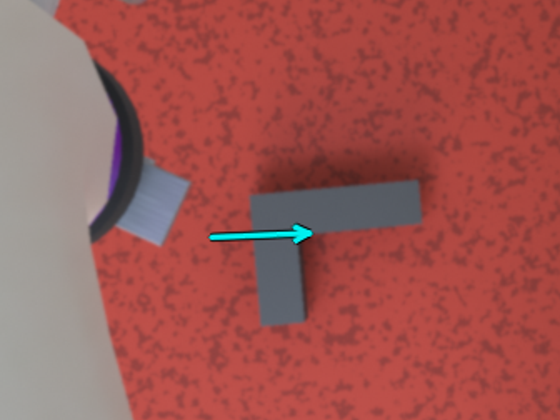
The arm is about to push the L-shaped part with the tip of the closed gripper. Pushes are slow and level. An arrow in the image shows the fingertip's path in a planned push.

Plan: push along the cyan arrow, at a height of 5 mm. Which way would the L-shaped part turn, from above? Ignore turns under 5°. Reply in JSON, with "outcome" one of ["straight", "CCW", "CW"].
{"outcome": "straight"}
